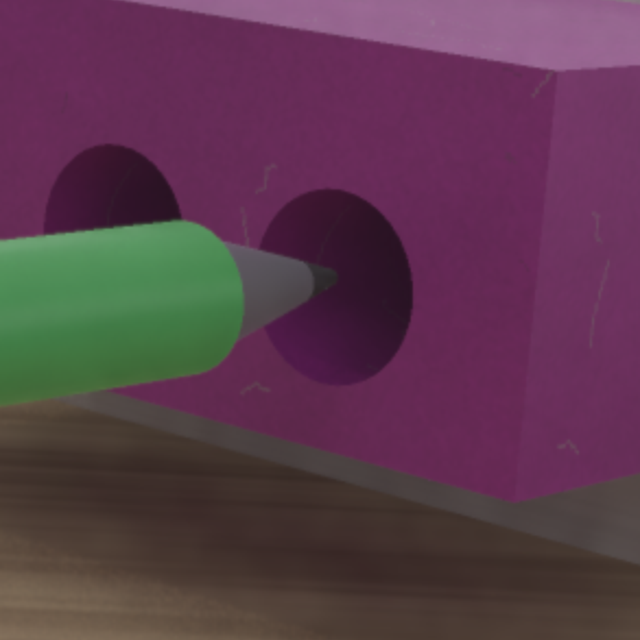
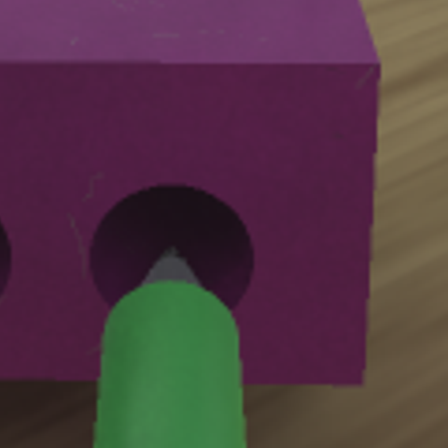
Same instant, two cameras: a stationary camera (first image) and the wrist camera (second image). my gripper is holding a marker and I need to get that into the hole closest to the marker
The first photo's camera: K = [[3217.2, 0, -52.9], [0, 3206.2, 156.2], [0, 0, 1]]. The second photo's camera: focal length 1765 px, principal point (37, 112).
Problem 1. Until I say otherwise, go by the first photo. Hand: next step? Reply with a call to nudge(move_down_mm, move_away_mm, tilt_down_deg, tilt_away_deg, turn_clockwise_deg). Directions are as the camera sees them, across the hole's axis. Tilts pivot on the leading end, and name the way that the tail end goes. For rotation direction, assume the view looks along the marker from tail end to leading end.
nudge(0.9, 0.3, 0, 0, 0)

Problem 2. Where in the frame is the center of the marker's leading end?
(331, 277)

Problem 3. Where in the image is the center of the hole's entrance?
(332, 287)

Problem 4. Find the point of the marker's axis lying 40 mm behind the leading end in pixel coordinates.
(9, 321)

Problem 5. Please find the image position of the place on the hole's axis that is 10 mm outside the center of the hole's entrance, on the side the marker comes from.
(258, 297)

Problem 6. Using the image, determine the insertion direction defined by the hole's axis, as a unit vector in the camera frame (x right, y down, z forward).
[0.70, -0.06, 0.71]

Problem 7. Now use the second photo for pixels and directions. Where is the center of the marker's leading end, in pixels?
(171, 252)

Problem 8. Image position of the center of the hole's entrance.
(171, 260)

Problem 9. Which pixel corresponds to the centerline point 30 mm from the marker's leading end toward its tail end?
(170, 398)

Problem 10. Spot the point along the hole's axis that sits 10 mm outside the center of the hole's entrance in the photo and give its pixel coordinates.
(171, 303)

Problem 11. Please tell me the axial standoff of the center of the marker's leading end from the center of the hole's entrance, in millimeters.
0 mm

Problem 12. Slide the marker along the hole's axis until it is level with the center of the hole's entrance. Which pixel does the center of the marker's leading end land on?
(171, 252)

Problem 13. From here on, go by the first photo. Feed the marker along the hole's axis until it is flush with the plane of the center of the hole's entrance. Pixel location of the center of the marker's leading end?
(332, 276)
